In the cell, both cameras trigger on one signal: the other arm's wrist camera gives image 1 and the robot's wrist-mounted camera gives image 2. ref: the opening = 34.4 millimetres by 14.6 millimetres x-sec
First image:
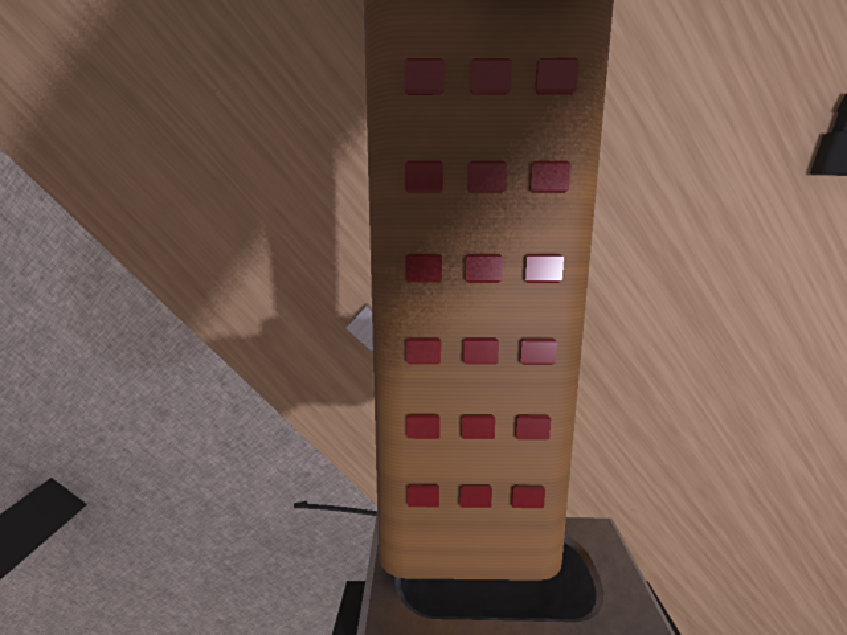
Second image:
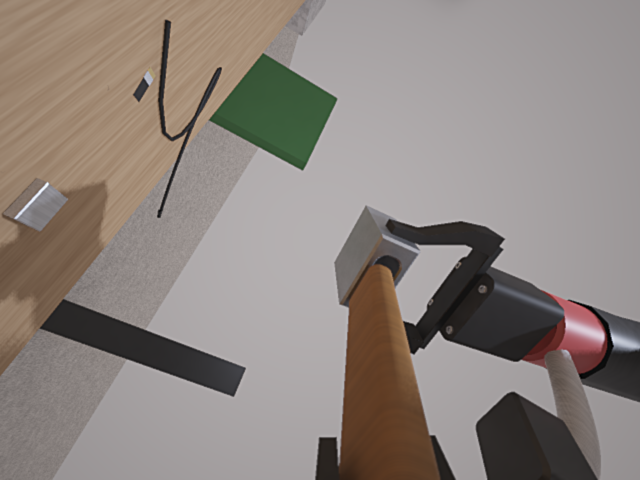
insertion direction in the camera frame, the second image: [-0.01, -0.41, 0.91]
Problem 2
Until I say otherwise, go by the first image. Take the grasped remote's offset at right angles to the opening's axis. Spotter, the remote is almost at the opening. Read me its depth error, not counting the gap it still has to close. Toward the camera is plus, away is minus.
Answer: -1.5 mm
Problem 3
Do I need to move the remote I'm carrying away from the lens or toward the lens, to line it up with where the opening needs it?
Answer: I need to move it toward the lens.
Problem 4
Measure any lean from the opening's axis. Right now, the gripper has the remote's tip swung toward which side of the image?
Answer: Right
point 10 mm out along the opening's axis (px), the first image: (499, 528)
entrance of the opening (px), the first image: (495, 568)
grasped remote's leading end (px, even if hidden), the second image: (369, 288)
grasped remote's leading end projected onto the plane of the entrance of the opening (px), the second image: (369, 287)
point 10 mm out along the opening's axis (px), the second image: (381, 293)
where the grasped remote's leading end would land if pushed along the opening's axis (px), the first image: (467, 555)
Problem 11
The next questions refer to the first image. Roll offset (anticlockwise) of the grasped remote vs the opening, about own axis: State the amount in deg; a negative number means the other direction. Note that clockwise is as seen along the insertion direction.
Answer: 0.4
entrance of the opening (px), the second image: (377, 282)
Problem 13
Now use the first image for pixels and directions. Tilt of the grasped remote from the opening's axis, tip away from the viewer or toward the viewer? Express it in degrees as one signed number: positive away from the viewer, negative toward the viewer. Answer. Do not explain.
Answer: -8.7
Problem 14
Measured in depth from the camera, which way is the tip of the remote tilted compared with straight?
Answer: Toward the camera
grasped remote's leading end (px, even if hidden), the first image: (468, 551)
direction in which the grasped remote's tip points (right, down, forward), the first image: [0.00, 0.98, 0.20]
